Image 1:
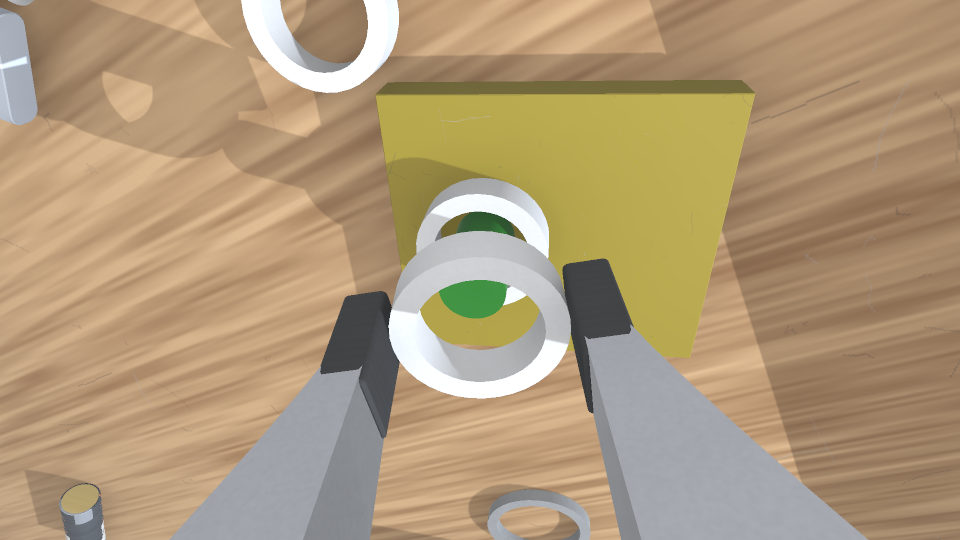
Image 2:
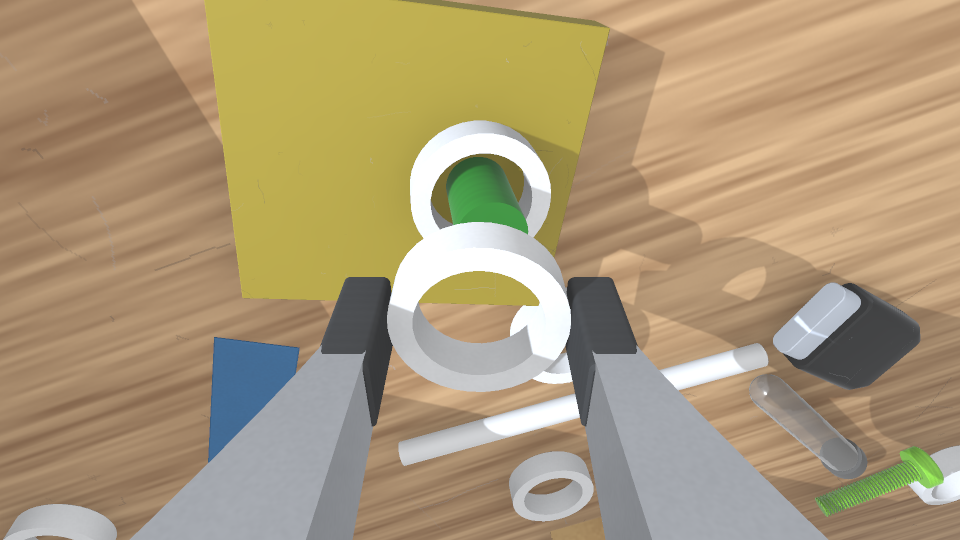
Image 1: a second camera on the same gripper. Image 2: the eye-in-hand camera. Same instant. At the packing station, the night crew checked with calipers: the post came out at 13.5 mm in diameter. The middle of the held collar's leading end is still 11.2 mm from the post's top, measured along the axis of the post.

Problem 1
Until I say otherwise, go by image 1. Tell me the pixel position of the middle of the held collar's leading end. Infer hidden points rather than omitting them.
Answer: (479, 303)
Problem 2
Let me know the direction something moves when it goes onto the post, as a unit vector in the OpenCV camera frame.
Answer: [0.13, -0.56, 0.82]
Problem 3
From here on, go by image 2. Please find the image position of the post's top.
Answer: (492, 235)
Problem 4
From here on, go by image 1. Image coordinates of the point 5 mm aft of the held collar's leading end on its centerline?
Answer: (479, 322)
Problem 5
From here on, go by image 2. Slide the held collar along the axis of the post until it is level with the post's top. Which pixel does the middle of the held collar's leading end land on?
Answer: (471, 261)
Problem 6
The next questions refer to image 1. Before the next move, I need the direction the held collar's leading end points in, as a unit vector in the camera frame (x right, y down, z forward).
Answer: [0.00, -0.55, 0.84]
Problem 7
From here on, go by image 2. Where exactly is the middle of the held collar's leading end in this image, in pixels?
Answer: (479, 296)
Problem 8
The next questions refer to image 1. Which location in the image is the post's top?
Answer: (472, 292)
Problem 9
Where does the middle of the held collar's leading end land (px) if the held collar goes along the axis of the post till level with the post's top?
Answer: (487, 268)
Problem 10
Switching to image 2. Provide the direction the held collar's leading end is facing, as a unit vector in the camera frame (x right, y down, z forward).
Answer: [0.00, -0.55, 0.84]
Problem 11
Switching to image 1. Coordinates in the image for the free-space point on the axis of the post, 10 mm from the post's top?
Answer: (464, 324)
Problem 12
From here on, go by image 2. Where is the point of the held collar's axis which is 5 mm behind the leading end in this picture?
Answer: (479, 314)
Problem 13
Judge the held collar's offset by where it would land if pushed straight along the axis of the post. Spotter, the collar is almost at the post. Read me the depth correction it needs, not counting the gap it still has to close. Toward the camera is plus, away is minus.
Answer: +4.3 mm
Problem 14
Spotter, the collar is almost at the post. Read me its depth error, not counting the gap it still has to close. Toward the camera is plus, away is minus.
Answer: -4.3 mm
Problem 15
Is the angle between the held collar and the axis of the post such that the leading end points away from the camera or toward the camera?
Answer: Away
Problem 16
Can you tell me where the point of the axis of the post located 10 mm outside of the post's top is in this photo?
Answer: (501, 264)
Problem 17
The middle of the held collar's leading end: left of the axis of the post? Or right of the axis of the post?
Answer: Left
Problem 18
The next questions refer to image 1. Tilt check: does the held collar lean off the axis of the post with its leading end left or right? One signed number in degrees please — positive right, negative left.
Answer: -7
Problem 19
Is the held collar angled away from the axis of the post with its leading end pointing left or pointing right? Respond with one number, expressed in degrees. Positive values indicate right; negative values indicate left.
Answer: -7
